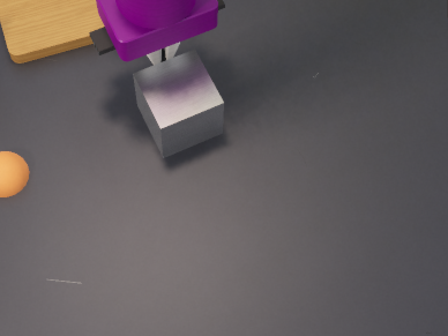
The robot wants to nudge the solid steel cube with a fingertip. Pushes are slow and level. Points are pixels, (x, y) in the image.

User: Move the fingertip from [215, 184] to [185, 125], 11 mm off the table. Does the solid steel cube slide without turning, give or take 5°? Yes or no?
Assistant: Yes
